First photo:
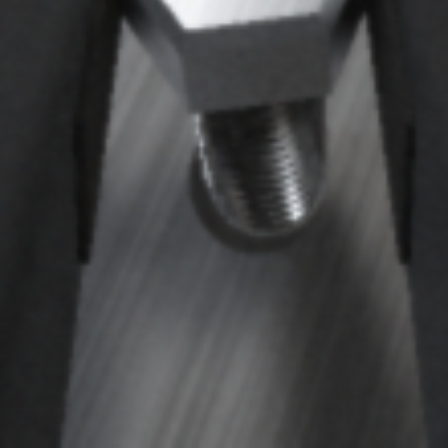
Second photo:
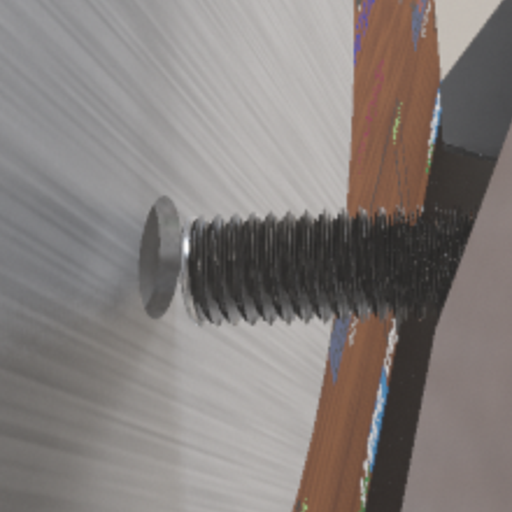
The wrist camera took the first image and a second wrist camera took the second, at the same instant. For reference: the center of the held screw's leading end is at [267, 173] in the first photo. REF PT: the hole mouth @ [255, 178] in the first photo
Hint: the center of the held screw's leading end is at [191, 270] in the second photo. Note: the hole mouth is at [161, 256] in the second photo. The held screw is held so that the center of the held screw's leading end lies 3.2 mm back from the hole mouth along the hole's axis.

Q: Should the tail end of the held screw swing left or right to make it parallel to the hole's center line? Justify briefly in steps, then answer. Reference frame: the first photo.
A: Tip at [267, 173]
20 mm back along its center line: [254, 49]
If it were straight, that would be at [287, 84]
The difference has a component of 40.0 px left
At about 14.26 px/mm, that's 40.0 / 14.26 = 2.8 mm
Its tail end leans asin(2.8 / 20) = 8° that way, so its tip points right
So: right
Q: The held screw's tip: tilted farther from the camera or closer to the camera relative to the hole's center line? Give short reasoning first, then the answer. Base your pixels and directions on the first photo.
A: If it were straight, the held screw would be seen about 17° from end-on
It's seen about 23° from end-on
Its tail end leans 23 - 17 = 6° farther from the camera, so its tip points closer to the camera
So: closer
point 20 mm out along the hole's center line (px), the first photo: [273, 92]
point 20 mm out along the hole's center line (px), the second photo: [380, 281]
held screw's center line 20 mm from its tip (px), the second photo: [418, 262]
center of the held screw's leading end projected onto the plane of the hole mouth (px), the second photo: [158, 266]
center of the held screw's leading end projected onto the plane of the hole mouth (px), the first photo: [265, 185]
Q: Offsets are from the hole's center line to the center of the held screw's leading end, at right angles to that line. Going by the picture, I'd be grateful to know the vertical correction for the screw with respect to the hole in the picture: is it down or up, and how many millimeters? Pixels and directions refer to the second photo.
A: Up, 0.9 mm
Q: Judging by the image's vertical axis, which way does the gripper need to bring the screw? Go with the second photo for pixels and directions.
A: Up
